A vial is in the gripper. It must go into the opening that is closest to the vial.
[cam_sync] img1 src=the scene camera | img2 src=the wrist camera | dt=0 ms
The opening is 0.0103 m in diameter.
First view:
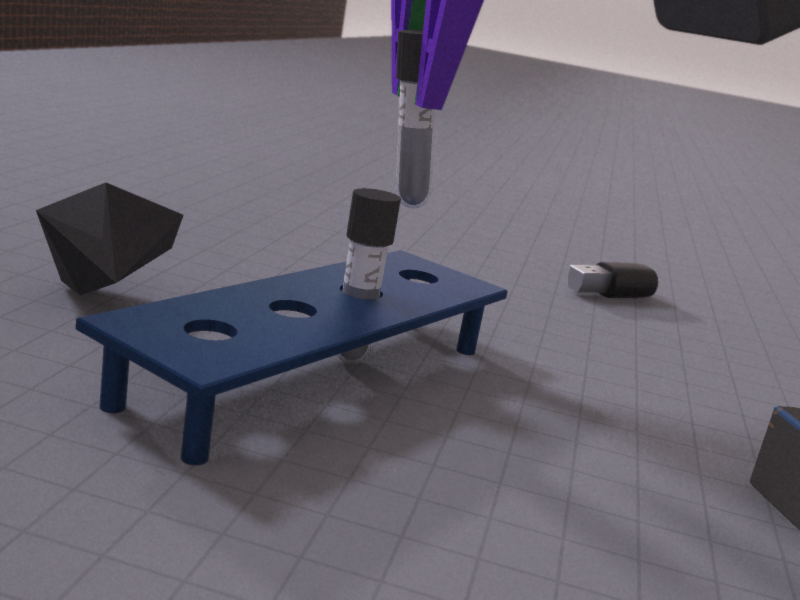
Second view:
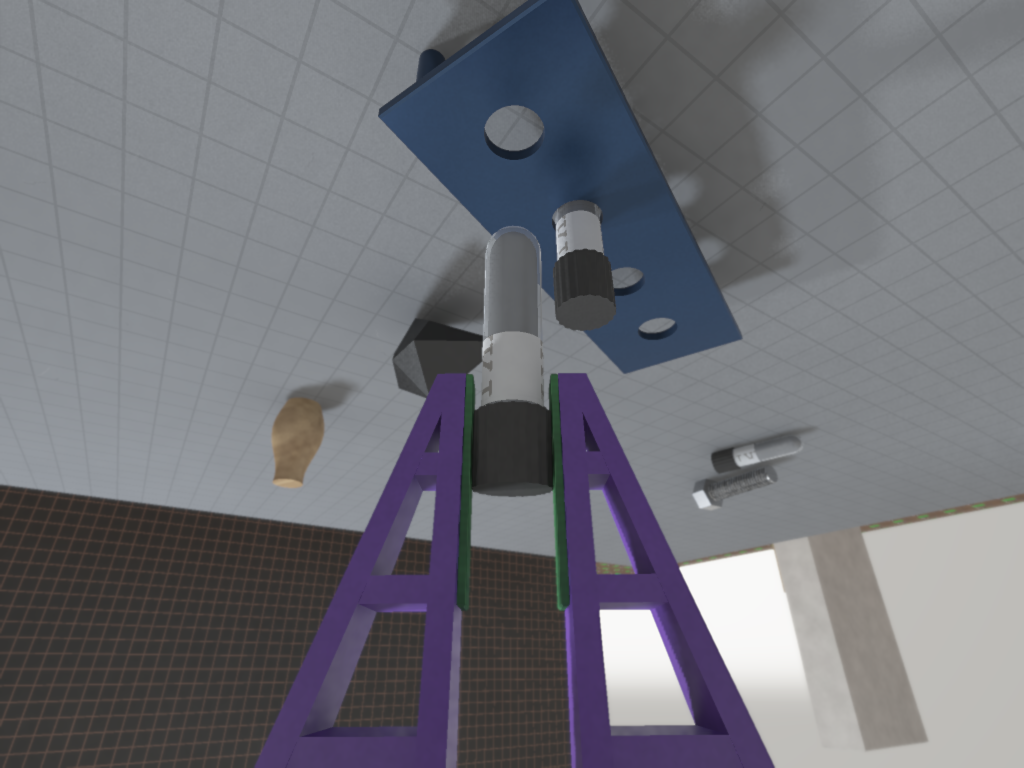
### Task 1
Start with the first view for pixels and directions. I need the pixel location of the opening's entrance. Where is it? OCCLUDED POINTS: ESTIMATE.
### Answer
(418,276)
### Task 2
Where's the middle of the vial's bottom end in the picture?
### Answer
(412,207)
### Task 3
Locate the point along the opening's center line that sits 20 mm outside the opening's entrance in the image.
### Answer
(432,200)
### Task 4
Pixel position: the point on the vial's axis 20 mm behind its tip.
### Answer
(417,126)
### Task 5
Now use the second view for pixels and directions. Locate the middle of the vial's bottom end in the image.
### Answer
(513,232)
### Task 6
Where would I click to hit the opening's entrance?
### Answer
(514,134)
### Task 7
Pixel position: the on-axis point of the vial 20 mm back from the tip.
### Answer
(512,343)
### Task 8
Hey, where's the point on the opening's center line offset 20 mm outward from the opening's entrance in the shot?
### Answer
(515,219)
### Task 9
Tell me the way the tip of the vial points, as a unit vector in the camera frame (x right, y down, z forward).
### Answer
[0.01, -0.93, 0.37]
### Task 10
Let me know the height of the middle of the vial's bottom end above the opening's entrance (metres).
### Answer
0.018
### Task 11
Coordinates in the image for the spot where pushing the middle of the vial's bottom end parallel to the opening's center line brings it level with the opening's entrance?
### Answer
(512,158)
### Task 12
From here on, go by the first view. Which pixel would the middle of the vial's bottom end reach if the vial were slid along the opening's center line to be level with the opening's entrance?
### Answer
(400,275)
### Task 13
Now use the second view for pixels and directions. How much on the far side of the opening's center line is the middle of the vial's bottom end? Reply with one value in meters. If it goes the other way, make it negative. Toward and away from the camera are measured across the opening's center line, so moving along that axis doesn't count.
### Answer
0.005
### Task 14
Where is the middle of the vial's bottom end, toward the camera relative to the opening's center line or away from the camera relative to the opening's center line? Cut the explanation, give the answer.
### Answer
away
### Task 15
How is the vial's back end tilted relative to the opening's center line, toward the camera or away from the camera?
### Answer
away
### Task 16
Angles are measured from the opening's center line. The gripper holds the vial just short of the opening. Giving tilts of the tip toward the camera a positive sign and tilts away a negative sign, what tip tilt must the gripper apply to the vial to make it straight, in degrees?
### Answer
-7°
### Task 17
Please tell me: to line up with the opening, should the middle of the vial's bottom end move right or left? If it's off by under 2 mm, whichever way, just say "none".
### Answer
none
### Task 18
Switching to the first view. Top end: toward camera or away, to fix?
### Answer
away
